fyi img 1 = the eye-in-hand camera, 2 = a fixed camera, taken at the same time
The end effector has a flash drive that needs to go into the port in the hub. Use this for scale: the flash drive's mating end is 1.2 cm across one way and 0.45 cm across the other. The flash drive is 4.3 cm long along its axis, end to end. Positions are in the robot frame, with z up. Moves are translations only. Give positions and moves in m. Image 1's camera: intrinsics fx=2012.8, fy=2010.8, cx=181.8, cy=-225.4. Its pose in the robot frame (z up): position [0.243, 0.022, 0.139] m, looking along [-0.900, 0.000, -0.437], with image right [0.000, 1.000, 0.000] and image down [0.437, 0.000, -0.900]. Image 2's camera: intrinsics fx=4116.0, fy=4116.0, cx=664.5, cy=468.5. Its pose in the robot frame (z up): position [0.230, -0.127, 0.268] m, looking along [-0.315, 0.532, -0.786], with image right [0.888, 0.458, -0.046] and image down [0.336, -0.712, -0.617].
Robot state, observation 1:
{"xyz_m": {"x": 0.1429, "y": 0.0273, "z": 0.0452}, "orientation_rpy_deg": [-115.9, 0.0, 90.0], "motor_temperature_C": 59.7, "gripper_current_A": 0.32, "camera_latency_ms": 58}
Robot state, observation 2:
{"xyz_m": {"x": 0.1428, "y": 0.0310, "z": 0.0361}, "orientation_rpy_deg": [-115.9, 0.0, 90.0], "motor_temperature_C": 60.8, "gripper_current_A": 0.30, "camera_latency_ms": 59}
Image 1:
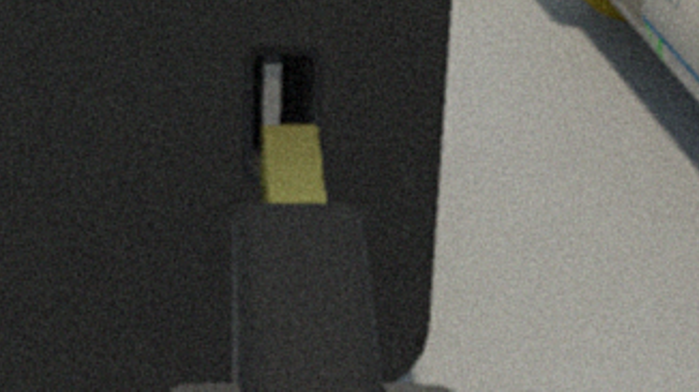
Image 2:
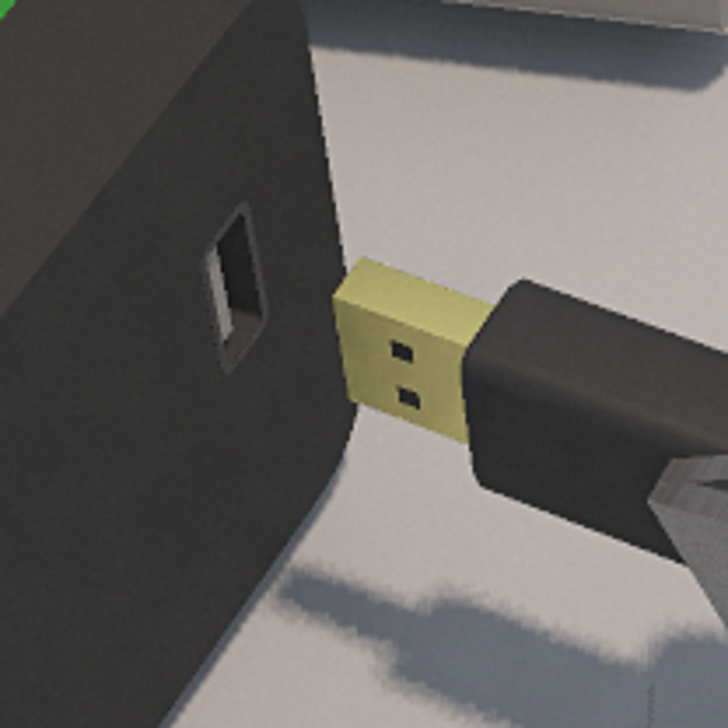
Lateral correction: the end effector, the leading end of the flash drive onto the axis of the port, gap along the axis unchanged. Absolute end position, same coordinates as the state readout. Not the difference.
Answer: {"x": 0.1428, "y": 0.0310, "z": 0.0354}
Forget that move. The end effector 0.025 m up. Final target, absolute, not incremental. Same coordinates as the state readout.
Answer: {"x": 0.1428, "y": 0.0310, "z": 0.0611}
